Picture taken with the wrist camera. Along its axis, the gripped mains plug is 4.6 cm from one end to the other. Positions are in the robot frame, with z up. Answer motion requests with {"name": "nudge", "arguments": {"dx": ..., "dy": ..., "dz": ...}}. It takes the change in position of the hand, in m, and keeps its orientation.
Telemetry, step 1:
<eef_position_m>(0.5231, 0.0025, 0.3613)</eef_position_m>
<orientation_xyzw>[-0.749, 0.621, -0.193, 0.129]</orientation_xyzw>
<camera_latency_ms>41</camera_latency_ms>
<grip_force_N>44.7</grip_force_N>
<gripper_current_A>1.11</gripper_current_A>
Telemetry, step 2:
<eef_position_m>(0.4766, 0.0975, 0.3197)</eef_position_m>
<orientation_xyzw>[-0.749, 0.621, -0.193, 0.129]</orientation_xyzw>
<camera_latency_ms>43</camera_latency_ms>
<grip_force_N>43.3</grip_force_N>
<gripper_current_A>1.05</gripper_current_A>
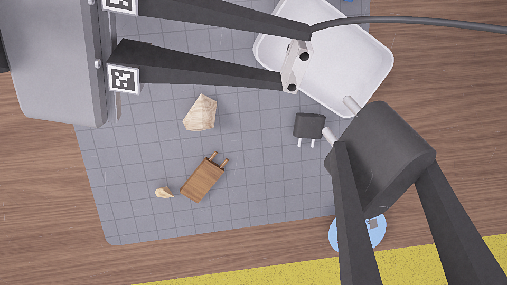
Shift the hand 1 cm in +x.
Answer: {"name": "nudge", "arguments": {"dx": 0.0100, "dy": 0.0000, "dz": 0.0000}}
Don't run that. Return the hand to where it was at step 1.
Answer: {"name": "nudge", "arguments": {"dx": 0.0465, "dy": -0.0950, "dz": 0.0416}}
